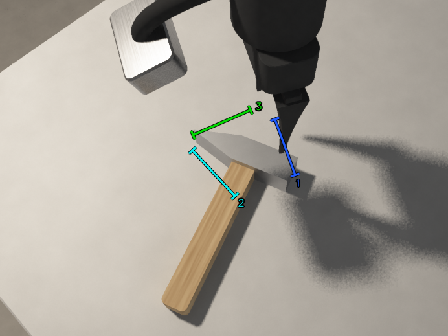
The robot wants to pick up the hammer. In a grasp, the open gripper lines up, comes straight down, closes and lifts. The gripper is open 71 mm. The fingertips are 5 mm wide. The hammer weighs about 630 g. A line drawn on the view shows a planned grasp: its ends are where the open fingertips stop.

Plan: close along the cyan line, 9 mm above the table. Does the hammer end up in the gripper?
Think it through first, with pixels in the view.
Open fingertips: [192, 150] and [235, 196]
Way in: a finger hits the hammer at [236, 190].
Answer: No
